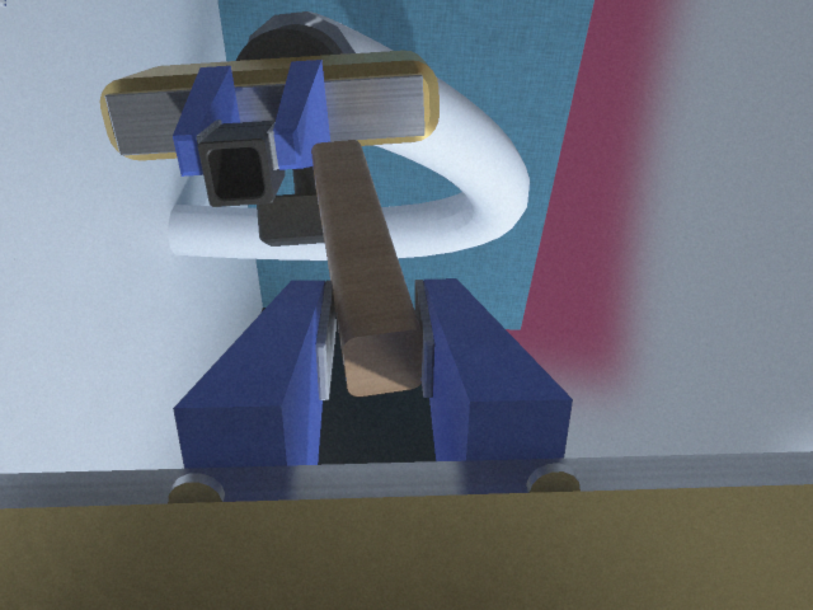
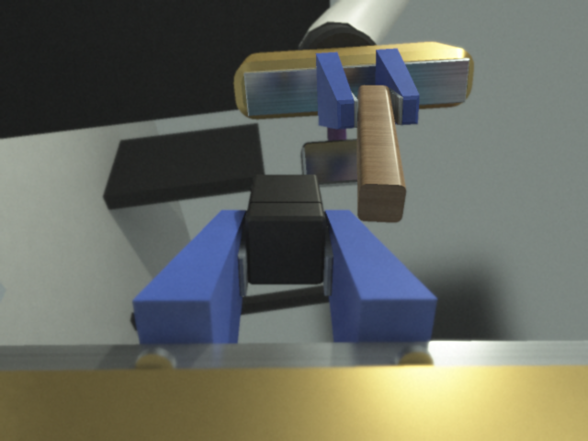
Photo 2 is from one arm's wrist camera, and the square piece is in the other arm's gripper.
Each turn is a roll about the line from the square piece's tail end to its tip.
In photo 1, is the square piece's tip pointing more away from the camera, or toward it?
away

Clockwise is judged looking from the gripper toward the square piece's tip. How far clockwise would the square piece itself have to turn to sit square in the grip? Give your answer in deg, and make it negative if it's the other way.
+2

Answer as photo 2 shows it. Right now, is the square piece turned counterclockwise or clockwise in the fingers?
clockwise
